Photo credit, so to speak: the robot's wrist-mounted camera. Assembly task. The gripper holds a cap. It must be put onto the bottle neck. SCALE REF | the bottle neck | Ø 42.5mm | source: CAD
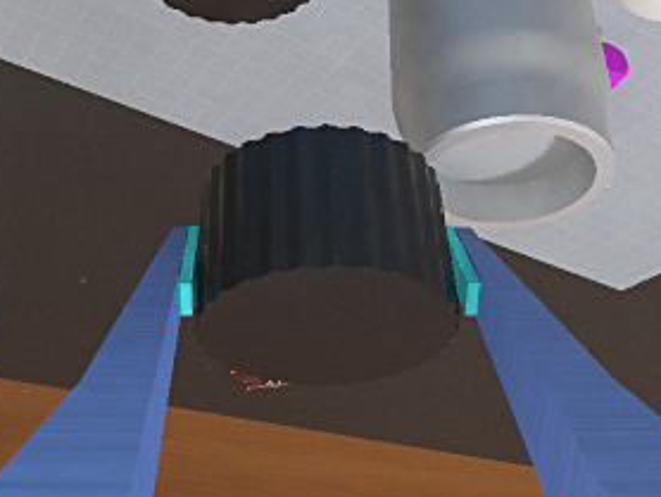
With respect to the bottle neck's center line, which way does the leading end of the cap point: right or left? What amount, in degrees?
Left, 4 degrees
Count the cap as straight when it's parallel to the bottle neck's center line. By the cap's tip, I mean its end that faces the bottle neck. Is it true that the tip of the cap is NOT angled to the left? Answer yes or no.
no
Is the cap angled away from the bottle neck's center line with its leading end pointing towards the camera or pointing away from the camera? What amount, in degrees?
Away, 2 degrees
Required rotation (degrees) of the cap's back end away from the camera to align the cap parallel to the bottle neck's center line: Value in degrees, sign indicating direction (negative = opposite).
+2
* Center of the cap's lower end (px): (319, 200)
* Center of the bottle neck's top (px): (508, 180)
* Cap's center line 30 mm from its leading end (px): (326, 330)
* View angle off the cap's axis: 55 degrees
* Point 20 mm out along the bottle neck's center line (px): (519, 266)
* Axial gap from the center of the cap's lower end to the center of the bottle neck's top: 4 mm
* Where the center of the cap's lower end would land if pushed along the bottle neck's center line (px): (320, 183)
